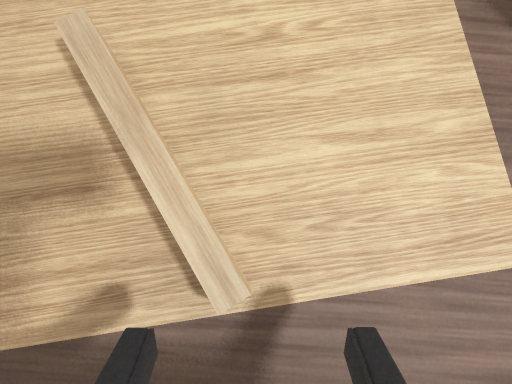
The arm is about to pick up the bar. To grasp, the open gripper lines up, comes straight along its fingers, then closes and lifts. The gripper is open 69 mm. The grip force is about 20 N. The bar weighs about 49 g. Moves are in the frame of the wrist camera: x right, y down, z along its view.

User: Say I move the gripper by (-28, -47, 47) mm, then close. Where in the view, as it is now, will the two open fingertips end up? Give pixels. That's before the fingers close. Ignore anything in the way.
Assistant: (131, 205) and (265, 206)

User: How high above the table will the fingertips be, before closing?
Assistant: 12 mm

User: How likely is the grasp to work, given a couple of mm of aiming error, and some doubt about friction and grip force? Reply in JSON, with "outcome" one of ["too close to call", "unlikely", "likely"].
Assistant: {"outcome": "likely"}
